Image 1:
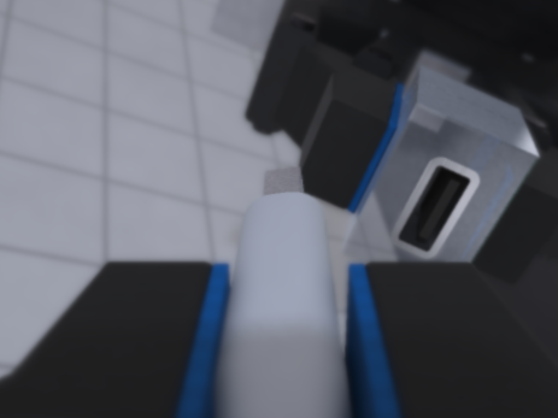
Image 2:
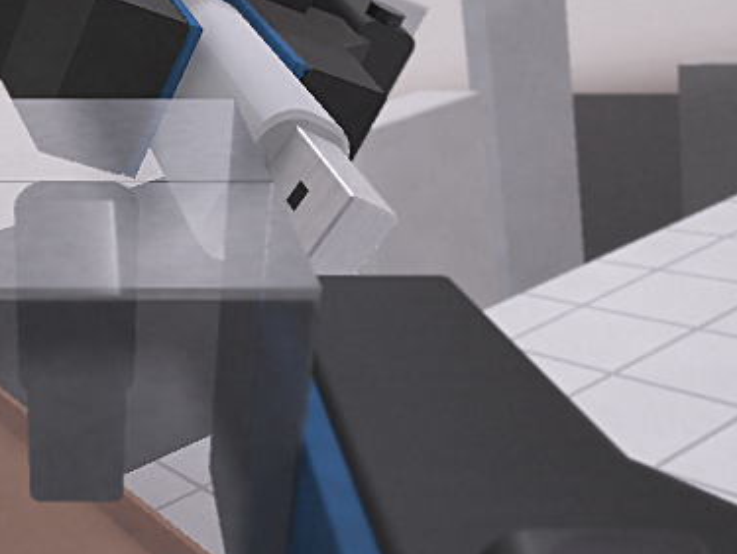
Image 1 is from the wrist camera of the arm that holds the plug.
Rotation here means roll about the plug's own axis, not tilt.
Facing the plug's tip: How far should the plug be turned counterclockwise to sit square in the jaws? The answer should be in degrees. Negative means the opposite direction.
+8

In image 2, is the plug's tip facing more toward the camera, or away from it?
toward

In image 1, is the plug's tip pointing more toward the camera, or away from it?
away

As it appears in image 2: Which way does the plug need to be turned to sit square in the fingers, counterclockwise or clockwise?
counterclockwise

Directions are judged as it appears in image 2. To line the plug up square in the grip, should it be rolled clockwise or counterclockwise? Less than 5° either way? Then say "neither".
counterclockwise
